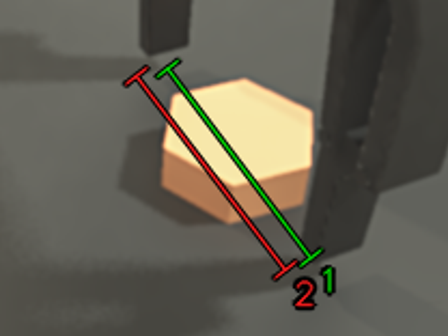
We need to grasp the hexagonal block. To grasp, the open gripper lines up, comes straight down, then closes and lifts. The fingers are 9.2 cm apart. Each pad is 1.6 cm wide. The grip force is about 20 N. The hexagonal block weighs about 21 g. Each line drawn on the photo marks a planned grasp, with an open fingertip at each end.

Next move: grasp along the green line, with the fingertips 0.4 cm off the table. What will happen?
It's held firmly, and lifts cleanly.
